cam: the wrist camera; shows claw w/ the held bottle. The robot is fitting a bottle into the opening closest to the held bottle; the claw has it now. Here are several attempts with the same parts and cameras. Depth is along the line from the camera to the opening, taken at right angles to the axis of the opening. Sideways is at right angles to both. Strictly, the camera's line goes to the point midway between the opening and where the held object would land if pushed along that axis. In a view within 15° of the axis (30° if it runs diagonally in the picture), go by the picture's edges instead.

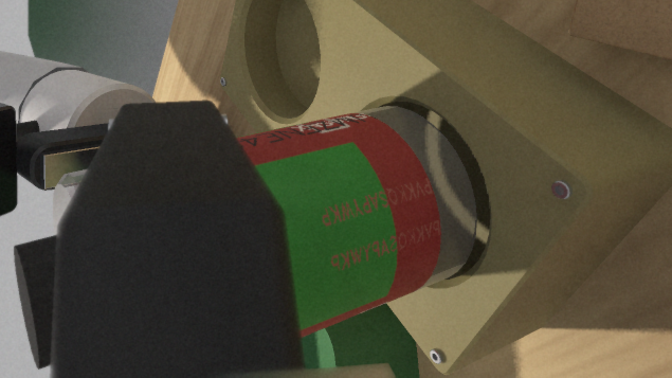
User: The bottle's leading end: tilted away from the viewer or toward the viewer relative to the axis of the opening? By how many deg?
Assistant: 0 degrees

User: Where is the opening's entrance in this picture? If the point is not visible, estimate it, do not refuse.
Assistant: (406, 191)

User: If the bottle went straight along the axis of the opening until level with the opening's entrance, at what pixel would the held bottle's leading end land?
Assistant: (406, 191)

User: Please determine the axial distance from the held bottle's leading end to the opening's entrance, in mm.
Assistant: 0.1 mm

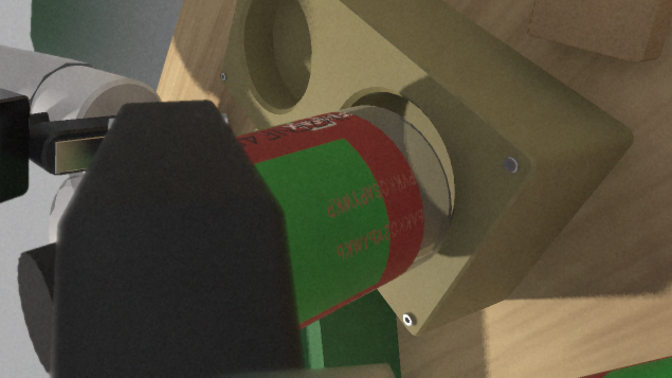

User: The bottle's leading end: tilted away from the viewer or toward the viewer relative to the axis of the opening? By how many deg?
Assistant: Away, 8 degrees

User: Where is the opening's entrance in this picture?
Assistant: (384, 171)

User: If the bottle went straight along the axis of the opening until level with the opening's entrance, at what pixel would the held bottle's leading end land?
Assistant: (400, 179)

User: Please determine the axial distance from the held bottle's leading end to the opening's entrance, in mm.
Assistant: 9.6 mm

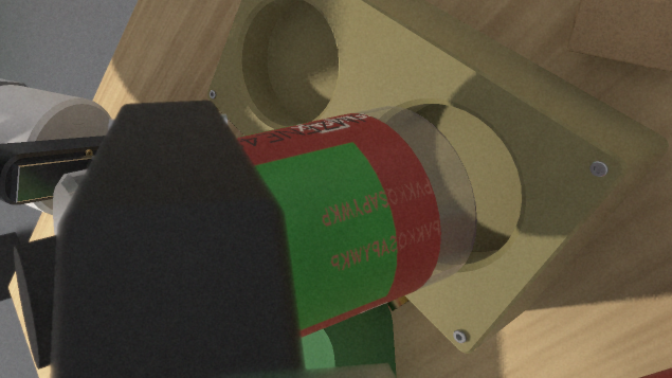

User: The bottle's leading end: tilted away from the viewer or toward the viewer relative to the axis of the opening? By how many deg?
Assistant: Toward, 14 degrees

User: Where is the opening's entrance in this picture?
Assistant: (432, 184)

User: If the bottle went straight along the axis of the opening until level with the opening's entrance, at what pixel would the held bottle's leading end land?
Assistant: (445, 177)

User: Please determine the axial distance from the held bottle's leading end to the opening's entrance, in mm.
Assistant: 24.3 mm
